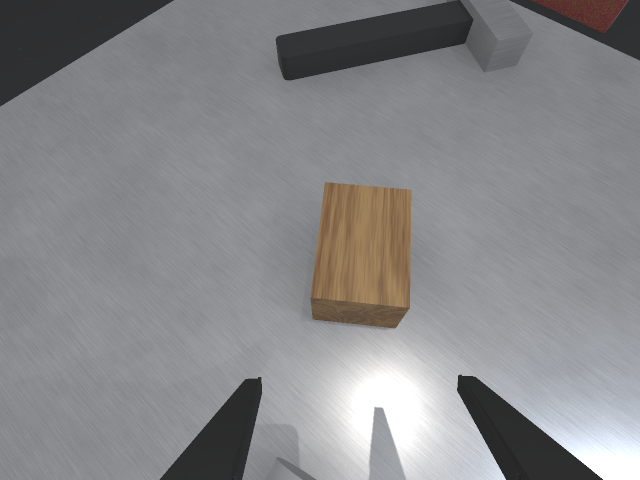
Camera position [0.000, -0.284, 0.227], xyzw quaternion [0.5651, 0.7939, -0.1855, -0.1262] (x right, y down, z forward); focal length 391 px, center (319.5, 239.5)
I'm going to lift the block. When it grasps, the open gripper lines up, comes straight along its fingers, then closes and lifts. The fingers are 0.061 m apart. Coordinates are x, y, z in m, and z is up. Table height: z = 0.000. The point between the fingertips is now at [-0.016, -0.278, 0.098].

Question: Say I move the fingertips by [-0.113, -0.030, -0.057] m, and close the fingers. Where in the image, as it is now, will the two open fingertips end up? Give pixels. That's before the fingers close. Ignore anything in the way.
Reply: [303, 179] and [410, 178]

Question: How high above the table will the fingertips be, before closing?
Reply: 0.041 m

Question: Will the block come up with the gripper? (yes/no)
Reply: no
